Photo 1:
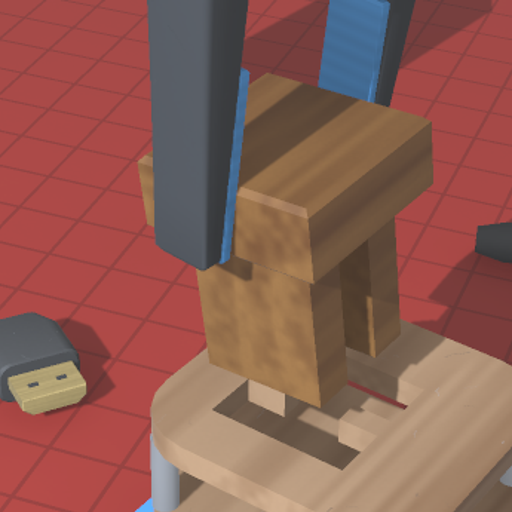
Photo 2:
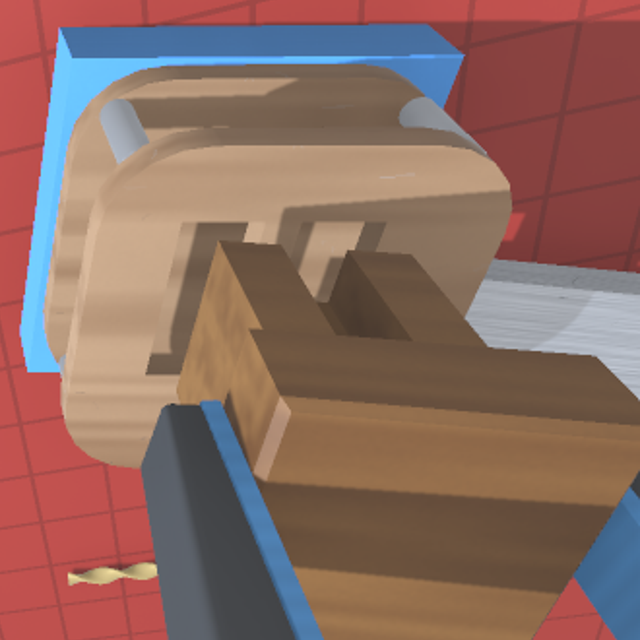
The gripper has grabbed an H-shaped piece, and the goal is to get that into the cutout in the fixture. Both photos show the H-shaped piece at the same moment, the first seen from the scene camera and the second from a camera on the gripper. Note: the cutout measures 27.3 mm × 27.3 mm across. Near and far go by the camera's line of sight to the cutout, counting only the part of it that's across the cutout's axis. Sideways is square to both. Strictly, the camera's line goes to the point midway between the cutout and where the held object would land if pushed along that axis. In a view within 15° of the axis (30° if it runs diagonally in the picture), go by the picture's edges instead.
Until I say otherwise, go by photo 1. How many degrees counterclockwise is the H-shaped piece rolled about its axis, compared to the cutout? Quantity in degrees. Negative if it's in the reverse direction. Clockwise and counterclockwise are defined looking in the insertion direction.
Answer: -3
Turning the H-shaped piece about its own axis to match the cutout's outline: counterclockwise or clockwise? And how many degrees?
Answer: 3° counterclockwise
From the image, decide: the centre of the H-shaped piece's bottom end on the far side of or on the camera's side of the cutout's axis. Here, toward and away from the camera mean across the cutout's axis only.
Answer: Far side
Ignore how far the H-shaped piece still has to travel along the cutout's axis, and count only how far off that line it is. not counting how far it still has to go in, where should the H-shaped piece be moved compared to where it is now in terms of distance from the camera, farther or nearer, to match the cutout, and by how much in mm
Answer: nearer, 1.8 mm
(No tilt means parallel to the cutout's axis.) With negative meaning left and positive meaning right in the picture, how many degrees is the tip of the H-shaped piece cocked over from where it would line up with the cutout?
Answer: 7°
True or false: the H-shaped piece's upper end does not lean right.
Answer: true
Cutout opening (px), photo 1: (319, 399)
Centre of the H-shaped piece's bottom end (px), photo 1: (306, 352)
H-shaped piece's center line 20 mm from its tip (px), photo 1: (297, 257)
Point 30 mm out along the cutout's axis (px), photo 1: (327, 258)
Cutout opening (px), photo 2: (258, 303)
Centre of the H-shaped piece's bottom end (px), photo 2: (285, 322)
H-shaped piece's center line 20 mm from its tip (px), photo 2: (332, 411)
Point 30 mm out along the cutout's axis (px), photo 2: (334, 449)
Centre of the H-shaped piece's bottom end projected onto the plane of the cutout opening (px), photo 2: (264, 284)
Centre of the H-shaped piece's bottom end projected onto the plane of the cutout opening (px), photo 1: (304, 392)
